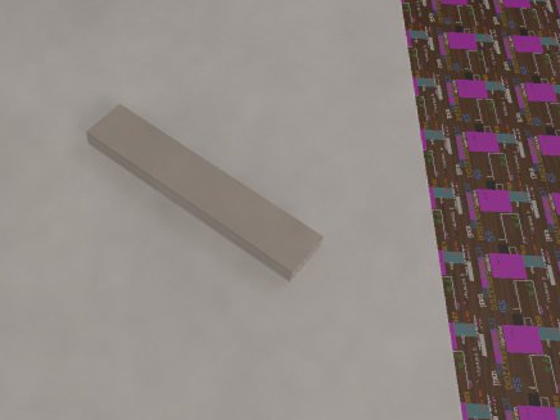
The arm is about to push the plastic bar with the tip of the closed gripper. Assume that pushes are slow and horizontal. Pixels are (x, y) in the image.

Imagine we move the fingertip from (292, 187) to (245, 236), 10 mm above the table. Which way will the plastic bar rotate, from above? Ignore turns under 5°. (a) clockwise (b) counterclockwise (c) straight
a
